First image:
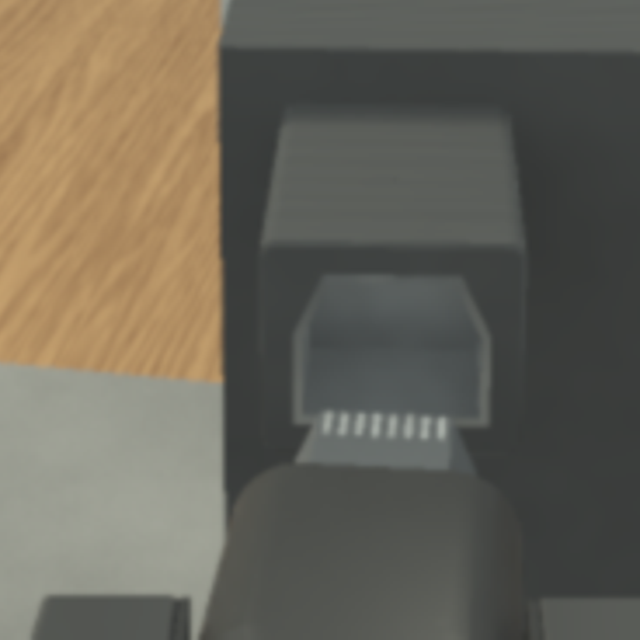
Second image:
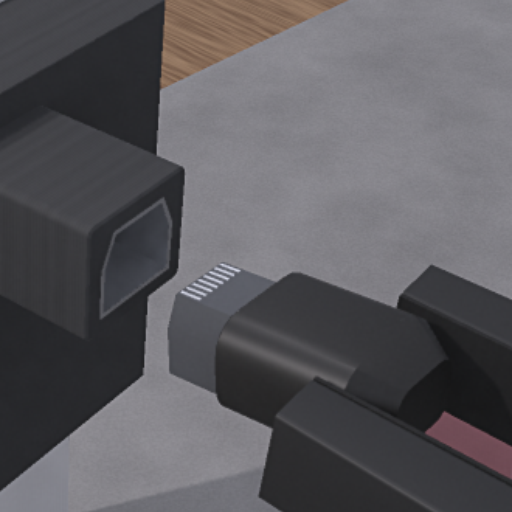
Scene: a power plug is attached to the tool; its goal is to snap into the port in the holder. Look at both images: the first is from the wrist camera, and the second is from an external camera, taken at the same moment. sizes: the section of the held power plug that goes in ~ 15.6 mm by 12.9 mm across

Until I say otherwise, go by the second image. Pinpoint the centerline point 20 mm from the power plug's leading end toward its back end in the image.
(311, 359)
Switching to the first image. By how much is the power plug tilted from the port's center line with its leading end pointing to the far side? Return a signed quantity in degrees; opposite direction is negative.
7
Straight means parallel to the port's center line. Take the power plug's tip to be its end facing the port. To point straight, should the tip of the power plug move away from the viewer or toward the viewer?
toward
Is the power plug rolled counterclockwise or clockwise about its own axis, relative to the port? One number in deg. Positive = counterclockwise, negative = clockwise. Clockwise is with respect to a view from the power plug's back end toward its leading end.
0
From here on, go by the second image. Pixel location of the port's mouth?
(136, 254)
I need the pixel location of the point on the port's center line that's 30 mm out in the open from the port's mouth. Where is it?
(305, 335)
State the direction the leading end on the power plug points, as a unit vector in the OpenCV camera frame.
[-0.72, -0.31, 0.62]
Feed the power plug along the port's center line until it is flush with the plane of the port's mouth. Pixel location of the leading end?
(134, 280)
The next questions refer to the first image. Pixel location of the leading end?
(384, 486)
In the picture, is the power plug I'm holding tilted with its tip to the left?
No
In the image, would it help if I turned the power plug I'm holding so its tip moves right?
No
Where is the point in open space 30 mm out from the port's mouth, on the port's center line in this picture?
(386, 583)
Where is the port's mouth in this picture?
(391, 350)
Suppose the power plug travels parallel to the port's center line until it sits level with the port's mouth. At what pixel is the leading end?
(387, 398)
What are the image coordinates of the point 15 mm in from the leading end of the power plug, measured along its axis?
(371, 592)
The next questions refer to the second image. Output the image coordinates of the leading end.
(199, 313)
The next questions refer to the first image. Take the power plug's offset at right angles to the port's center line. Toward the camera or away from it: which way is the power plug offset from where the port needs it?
Away
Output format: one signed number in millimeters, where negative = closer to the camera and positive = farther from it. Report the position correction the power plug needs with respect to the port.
-5
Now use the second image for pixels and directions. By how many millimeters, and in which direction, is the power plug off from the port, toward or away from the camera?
3 mm away from the camera
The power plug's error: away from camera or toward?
Away from the camera.
